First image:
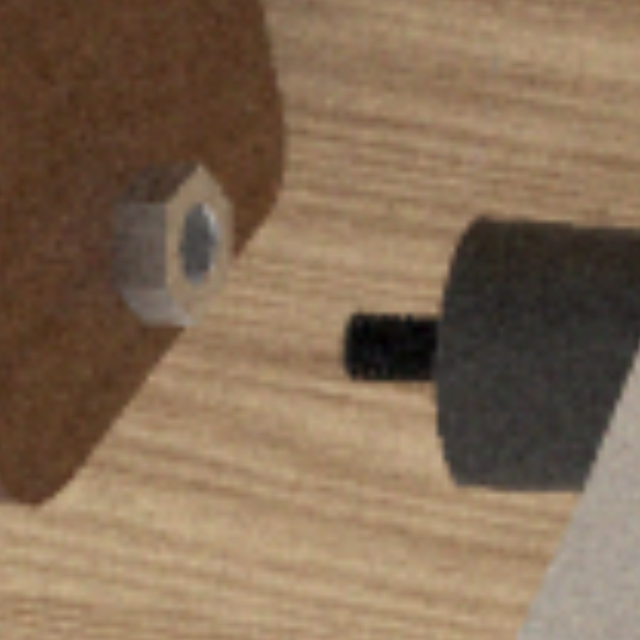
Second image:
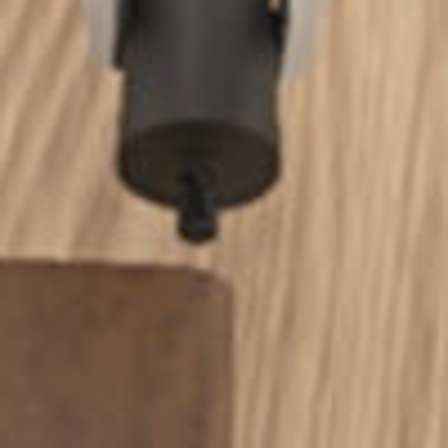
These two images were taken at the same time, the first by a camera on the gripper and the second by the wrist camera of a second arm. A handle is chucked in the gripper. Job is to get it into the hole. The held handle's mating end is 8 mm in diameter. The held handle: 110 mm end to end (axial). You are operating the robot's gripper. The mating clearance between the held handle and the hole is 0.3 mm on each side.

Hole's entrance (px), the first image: (199, 245)
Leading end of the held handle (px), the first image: (353, 345)
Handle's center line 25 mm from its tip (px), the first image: (575, 358)
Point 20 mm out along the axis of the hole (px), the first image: (373, 253)
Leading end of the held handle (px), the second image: (197, 234)
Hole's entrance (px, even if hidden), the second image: (143, 341)
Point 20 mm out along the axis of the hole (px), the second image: (147, 242)
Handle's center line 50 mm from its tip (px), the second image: (199, 12)
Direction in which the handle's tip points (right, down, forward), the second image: [-0.06, 0.89, -0.44]
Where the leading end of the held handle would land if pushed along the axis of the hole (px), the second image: (196, 327)
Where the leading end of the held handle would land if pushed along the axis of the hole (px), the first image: (194, 336)

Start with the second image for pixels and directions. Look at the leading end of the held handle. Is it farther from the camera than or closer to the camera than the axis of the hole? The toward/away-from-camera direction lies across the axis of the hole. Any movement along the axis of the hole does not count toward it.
Closer

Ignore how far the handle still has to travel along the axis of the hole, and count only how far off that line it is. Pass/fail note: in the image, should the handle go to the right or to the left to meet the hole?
To the left

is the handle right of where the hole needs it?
yes
